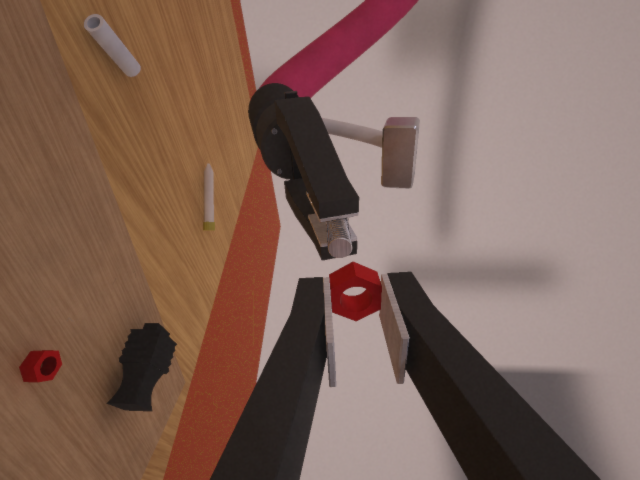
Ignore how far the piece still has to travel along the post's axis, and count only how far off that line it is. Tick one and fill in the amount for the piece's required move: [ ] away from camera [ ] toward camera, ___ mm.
Toward camera, 0.9 mm
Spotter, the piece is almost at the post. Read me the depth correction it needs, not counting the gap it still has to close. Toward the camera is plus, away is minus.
+0.9 mm
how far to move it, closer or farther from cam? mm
closer, 0.9 mm
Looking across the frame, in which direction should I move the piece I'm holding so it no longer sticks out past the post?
To the left.
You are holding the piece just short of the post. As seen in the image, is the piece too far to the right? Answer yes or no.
Yes
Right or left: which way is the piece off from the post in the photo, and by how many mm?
Right, 3.7 mm
